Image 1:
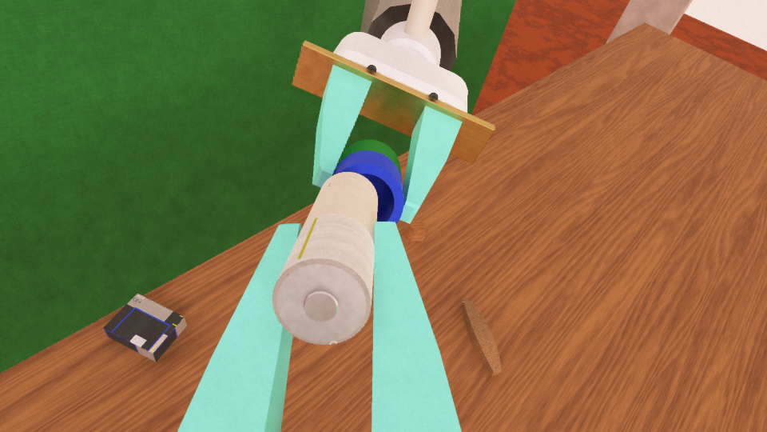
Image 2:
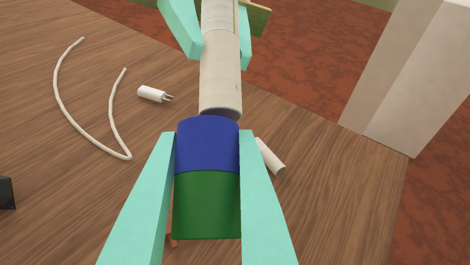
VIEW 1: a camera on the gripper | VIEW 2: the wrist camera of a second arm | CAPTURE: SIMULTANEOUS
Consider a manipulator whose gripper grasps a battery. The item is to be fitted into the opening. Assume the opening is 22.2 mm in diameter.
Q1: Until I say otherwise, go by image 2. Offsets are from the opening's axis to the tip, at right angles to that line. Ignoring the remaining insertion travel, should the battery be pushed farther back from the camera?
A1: Yes.
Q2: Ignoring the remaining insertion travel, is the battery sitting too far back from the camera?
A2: No.
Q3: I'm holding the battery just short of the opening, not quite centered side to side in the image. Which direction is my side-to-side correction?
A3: Leftward.
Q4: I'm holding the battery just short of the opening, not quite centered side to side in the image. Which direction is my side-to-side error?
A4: Rightward.
